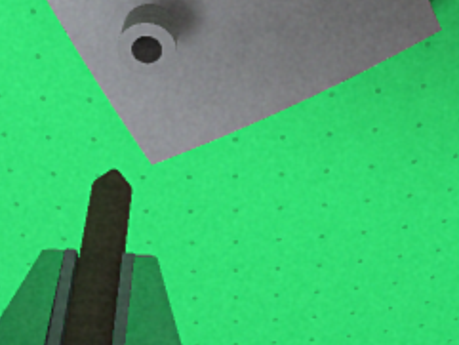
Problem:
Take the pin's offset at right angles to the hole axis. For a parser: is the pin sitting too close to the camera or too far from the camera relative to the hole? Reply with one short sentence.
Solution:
It is too far from the camera.
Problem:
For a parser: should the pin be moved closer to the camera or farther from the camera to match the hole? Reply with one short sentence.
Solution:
It should be moved closer to the camera.
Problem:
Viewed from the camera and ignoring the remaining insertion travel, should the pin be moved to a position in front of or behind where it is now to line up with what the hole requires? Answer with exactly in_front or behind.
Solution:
in_front
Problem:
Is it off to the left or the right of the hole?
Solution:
left
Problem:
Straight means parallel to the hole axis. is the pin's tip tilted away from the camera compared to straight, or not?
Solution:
no
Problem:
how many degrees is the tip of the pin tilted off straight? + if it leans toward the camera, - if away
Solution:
+10.6°
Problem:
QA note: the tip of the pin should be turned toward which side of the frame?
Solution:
Right
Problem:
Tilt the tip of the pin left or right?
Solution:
Right
